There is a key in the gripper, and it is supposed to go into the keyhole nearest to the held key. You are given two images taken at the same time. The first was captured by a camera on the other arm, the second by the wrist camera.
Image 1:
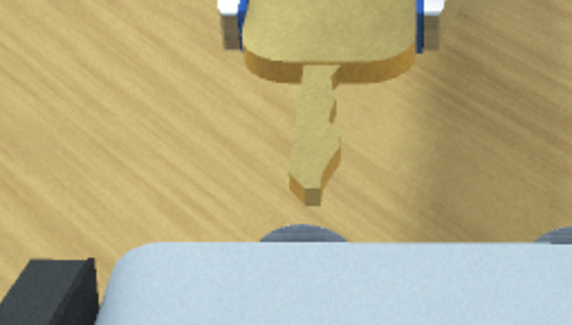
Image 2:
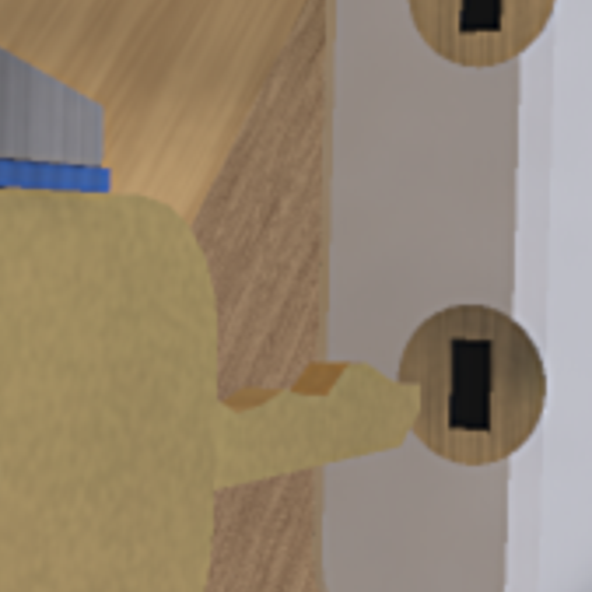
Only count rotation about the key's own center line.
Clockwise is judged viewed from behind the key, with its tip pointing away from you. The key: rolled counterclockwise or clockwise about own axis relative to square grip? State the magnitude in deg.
0 degrees
